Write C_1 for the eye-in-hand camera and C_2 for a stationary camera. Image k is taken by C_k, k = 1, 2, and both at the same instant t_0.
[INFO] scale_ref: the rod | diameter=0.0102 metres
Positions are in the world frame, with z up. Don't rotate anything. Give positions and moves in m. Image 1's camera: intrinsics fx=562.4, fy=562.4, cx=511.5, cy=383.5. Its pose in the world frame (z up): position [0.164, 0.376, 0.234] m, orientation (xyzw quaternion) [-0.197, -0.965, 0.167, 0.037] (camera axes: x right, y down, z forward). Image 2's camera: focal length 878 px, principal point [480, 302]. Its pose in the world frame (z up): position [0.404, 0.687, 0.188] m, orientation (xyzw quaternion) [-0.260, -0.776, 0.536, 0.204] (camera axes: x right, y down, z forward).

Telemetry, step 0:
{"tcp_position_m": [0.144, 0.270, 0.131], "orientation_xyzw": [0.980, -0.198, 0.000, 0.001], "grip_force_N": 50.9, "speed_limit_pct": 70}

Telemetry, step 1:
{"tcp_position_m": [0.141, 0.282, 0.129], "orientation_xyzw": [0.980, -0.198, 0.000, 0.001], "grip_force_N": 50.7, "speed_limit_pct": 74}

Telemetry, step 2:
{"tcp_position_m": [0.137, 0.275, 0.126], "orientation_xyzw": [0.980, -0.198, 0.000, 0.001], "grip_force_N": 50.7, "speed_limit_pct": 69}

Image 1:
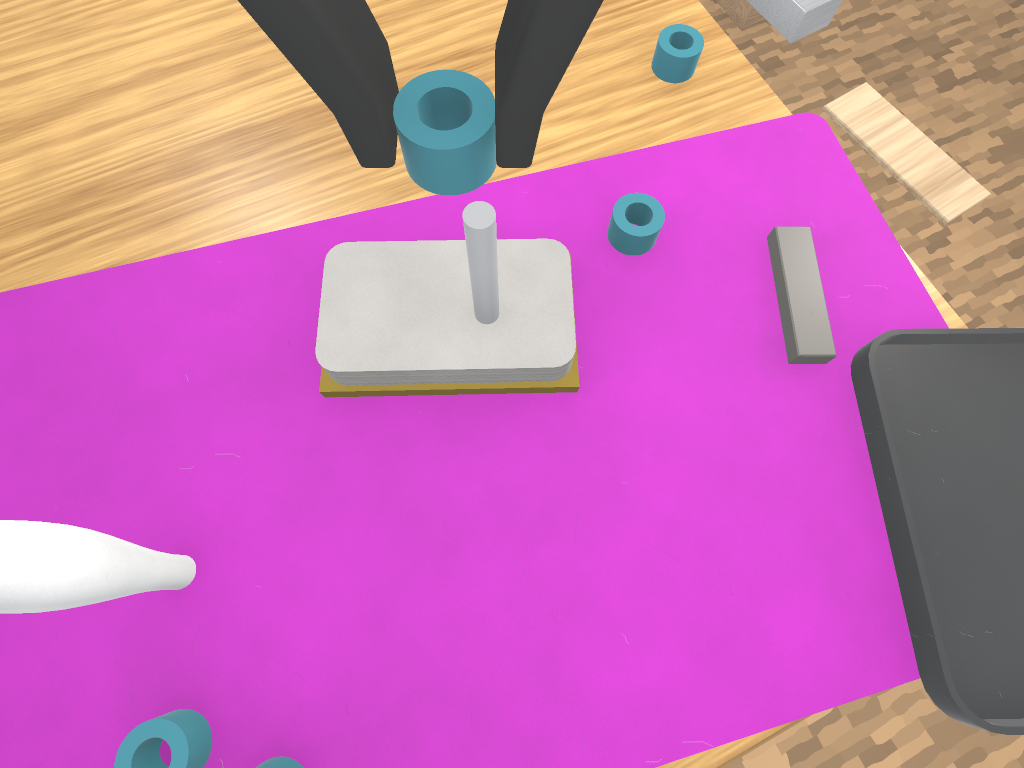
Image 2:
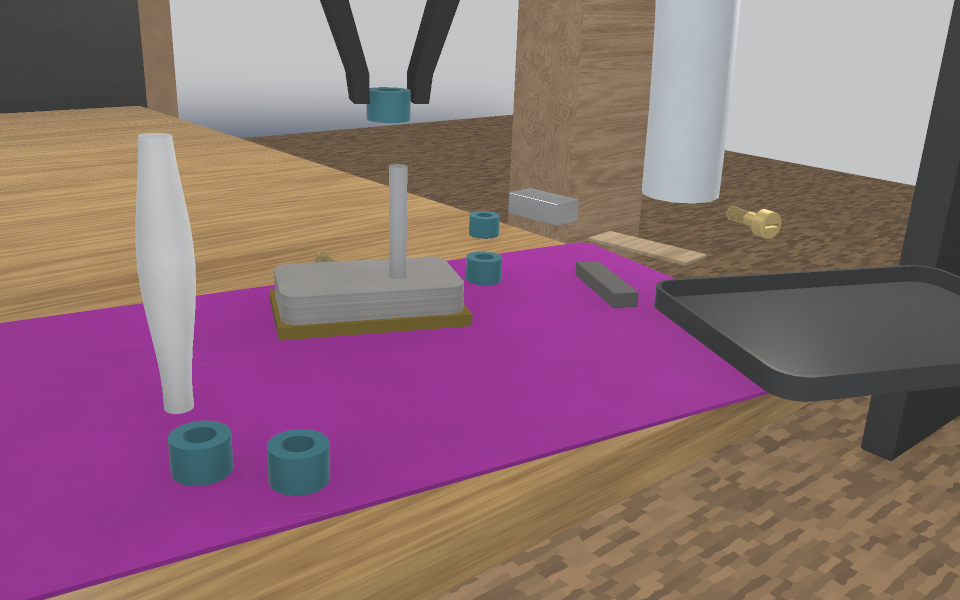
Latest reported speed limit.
69%
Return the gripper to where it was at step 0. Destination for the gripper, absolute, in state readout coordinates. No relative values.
[0.144, 0.270, 0.131]
